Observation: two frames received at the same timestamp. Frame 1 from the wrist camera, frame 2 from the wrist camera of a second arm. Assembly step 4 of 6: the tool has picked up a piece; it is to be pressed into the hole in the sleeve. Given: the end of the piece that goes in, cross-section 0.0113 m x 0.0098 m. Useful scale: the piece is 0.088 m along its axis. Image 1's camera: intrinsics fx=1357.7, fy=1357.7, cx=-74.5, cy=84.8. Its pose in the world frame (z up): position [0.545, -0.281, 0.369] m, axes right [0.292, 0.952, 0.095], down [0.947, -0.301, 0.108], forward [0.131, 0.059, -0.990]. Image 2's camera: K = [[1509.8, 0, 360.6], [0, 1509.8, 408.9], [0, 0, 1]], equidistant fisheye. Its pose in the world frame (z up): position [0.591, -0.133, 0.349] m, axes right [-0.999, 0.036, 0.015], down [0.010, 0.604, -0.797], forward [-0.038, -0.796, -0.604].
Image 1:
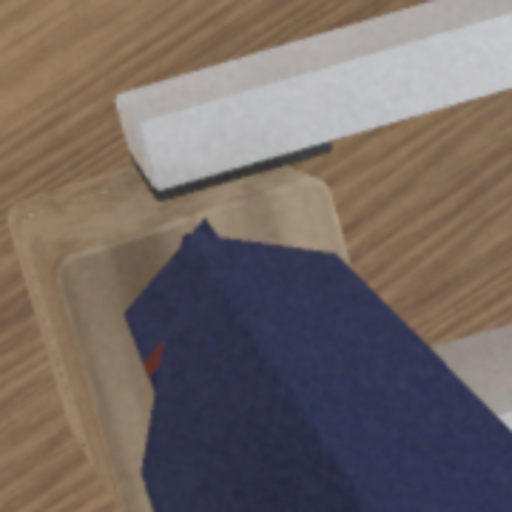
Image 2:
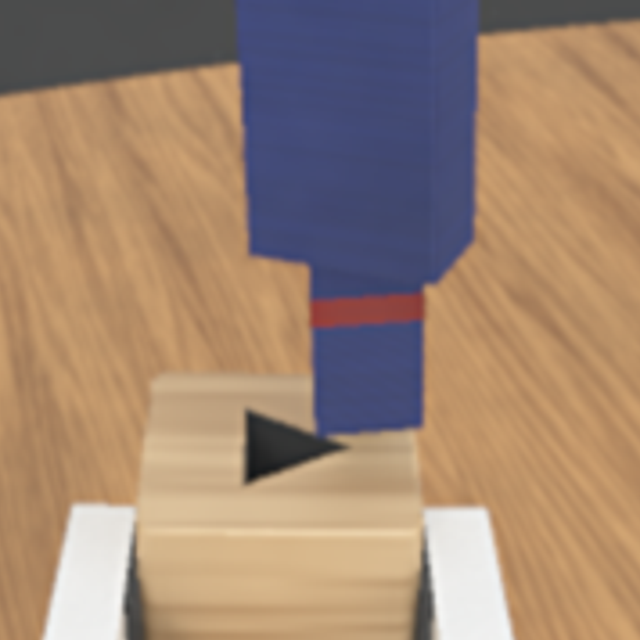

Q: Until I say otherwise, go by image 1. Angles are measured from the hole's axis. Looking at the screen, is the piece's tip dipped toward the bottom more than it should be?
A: No
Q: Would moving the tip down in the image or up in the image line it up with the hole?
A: Down
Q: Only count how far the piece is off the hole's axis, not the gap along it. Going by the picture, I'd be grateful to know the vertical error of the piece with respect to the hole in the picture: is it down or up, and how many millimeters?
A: Up, 7.8 mm
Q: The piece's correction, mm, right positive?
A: 4.6 mm
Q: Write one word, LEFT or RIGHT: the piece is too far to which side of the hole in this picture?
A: LEFT
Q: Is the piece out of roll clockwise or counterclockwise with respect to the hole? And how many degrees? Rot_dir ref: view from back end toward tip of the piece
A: 24.9° clockwise
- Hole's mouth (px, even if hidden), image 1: [232, 363]
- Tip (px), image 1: [191, 285]
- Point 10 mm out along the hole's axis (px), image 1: [270, 397]
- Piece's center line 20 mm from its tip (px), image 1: [240, 370]
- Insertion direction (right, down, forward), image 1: [-0.09, -0.08, 0.99]
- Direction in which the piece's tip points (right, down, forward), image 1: [0.01, -0.17, 0.99]
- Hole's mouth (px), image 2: [280, 446]
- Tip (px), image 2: [365, 418]
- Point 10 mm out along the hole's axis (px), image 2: [280, 368]
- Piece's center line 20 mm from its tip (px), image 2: [362, 241]
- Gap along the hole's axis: 2.2 mm
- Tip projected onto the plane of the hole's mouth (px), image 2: [364, 434]
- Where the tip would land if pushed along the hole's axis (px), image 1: [184, 280]
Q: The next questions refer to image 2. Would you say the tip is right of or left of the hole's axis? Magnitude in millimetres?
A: 8.7 mm right
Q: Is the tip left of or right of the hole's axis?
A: Right
